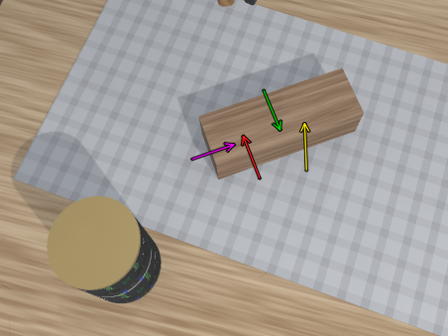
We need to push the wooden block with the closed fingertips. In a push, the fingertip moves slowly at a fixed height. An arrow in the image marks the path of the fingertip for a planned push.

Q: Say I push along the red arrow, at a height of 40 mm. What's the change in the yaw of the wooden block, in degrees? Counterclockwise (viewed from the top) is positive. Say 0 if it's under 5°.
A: -18
